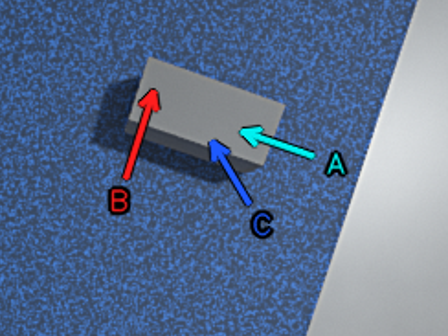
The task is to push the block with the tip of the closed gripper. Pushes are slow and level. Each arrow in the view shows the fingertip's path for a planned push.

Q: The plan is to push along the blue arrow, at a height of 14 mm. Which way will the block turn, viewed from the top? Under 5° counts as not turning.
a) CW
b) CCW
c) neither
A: b
